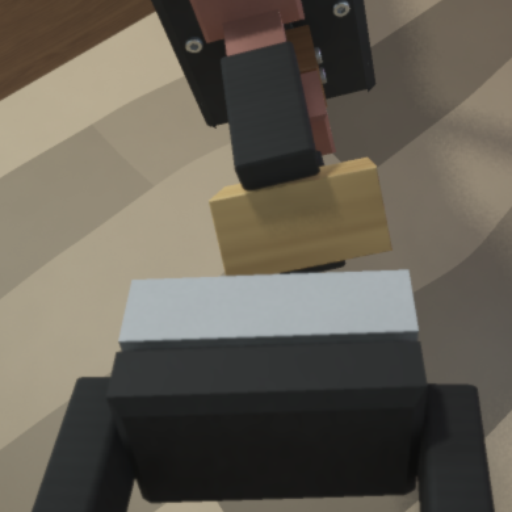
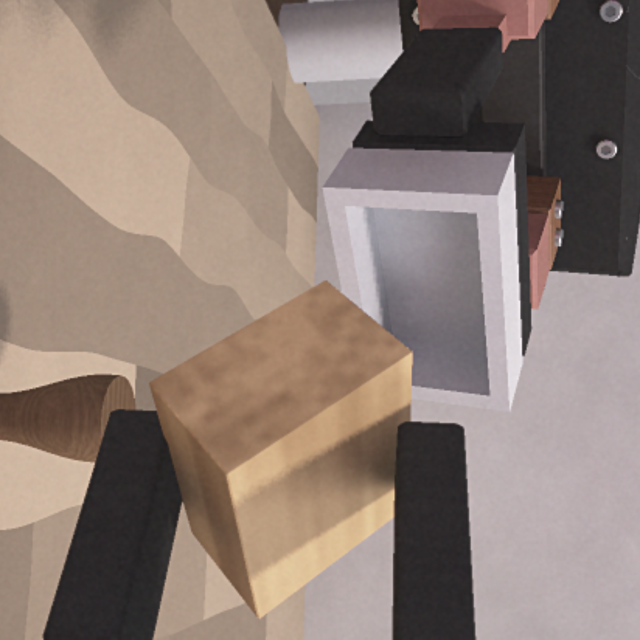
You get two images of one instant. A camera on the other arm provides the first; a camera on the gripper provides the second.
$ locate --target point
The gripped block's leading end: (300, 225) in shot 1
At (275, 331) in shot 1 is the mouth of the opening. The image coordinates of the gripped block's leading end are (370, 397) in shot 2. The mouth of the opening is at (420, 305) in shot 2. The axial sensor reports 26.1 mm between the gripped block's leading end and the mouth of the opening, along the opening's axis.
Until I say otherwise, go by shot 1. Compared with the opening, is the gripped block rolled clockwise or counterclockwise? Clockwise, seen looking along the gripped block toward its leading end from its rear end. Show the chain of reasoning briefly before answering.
Across its leading end, its midline runs from (217, 242) to (384, 208)
Matched to the opening, that would run from (215, 228) to (386, 223)
So it's rolled about 10° clockwise
Answer: clockwise

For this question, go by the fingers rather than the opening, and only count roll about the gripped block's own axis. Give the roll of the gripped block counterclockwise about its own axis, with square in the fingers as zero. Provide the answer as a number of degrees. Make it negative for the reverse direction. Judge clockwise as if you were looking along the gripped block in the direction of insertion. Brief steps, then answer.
Across its leading end, its midline runs from (217, 242) to (384, 208)
Square in the fingers, that would run from (218, 246) to (383, 205)
So it's rolled about 3° counterclockwise
Answer: +3

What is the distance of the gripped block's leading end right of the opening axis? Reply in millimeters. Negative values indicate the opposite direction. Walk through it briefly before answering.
Leading end at (300, 225), opening at (275, 331)
Gap along the axis ≈ 26.1 mm
Pushed straight in, it lands at (302, 329)
Its miss has a component of 26.7 px right
Scale that way ≈ 5.98 px/mm
Offset = 26.7 / 5.98 = 4.5 mm
Answer: +4.5

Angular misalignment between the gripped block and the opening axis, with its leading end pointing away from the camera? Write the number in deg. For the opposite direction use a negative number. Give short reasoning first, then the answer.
Leading end at (300, 225)
20 mm back along its center line: (302, 211)
If it were straight, that would be at (300, 163)
The difference has a component of 38.8 px away from the camera
At about 3.64 px/mm, that's 38.8 / 3.64 = 10.7 mm
Its rear end leans asin(10.7 / 20) = 32° that way, so its leading end points towards the camera
Answer: -32

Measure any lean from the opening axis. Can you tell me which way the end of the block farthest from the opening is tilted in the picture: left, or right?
Right

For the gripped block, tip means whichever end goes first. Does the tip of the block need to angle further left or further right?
Further right

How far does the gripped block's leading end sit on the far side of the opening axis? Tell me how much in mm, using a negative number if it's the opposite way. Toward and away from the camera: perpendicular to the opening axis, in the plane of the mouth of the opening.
-0.6

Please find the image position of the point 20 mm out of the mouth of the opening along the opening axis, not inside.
(277, 249)

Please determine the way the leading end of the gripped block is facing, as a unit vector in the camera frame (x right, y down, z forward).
[-0.01, 0.17, -0.99]

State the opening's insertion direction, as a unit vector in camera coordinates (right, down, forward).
[0.01, 0.67, -0.74]

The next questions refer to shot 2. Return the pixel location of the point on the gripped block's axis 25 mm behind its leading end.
(217, 500)

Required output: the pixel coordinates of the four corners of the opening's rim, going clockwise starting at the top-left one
(344, 205), (476, 213), (490, 396), (375, 381)

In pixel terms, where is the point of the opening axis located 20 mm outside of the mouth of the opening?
(384, 390)

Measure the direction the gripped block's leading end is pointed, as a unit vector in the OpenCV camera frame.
[0.78, -0.45, 0.43]

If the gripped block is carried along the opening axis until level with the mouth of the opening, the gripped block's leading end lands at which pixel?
(420, 283)

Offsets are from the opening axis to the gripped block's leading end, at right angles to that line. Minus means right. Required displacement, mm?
-1.5 mm

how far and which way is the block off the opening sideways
1.5 mm left

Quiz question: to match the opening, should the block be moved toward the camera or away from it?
Away from it

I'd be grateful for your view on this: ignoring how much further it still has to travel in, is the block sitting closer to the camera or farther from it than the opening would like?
closer
